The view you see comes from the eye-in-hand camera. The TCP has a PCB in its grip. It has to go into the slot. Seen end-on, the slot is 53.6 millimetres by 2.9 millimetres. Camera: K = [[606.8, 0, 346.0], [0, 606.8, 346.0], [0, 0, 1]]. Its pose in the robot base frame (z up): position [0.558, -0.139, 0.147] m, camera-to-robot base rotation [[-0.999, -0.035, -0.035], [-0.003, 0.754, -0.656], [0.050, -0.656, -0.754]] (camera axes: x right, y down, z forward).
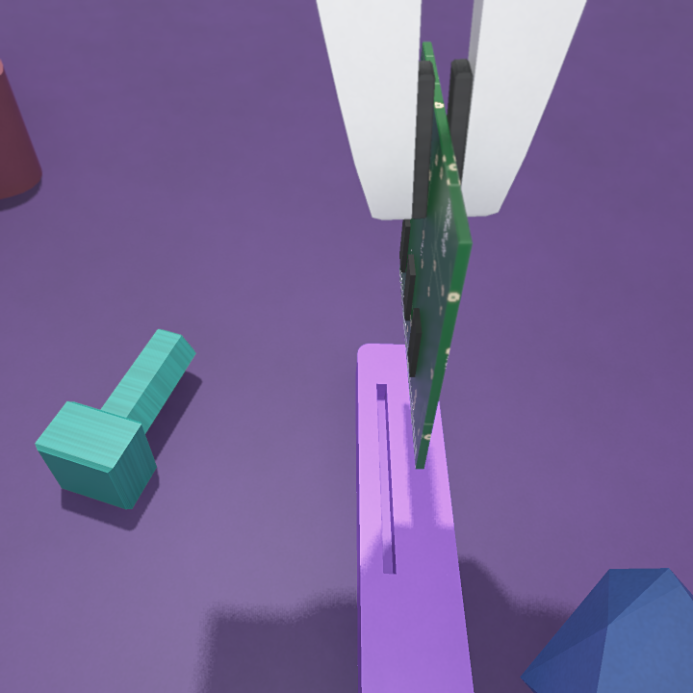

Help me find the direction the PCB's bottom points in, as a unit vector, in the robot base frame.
[-0.04, -0.01, -1.00]
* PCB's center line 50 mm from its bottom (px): (439, 142)

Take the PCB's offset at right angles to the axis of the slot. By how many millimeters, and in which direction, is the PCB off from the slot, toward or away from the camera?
4 mm away from the camera

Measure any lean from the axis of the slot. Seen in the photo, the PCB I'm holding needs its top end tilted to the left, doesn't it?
No

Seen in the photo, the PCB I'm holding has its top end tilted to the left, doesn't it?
Yes

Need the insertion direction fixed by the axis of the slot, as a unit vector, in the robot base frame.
[0.00, 0.00, -1.00]

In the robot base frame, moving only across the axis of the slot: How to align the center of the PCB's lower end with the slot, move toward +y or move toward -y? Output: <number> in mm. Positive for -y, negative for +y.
-4
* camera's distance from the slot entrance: 15.7 cm
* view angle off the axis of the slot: 30 degrees
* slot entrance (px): (385, 468)

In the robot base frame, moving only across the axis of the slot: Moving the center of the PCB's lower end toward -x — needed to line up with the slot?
no
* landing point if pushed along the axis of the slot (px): (390, 454)

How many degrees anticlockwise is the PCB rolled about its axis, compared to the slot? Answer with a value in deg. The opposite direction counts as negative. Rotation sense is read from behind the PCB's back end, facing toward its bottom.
0

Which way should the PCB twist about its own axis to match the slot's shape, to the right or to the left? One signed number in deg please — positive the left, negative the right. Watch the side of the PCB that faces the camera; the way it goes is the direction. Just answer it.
0

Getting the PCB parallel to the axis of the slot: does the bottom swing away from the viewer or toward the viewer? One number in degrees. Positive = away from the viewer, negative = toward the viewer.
-1

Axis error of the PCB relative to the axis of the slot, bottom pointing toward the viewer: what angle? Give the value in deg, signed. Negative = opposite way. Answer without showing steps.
-1
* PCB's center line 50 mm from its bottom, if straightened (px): (453, 140)

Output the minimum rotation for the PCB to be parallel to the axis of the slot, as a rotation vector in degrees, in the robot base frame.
[1, -2, 0]
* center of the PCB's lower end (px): (409, 358)
